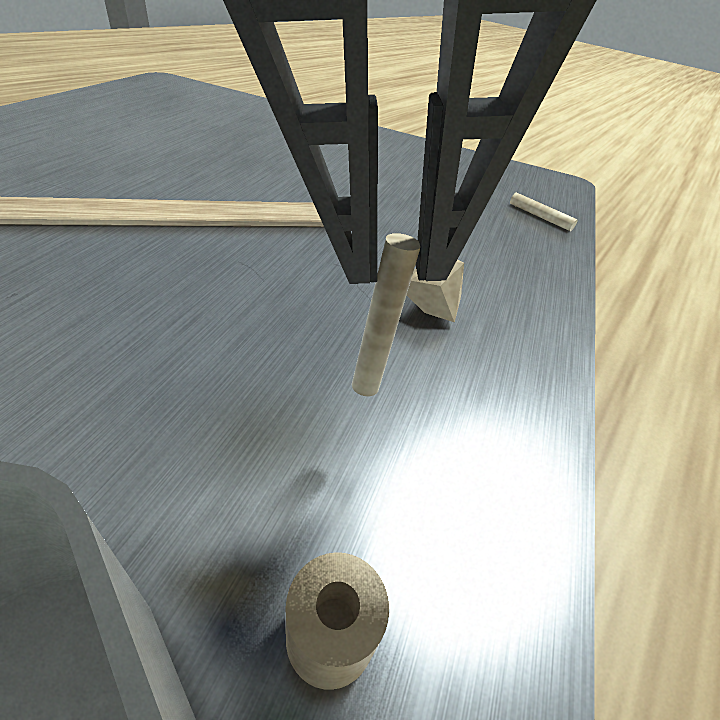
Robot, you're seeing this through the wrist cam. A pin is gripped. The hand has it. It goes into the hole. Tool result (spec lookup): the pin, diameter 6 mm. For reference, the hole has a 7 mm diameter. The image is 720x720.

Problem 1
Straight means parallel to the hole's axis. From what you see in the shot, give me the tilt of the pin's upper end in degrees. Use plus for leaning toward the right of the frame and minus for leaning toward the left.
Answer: 3°
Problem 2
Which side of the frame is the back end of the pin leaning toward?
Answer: Right
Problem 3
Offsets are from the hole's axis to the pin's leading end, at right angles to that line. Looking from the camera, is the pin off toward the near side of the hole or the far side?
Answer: Far side
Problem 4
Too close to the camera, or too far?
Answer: Too far.
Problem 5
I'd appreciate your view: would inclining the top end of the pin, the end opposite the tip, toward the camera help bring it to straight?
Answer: Yes
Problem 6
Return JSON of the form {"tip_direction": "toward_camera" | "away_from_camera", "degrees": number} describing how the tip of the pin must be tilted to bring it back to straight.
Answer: {"tip_direction": "away_from_camera", "degrees": 4}
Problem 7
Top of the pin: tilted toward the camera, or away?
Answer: Away
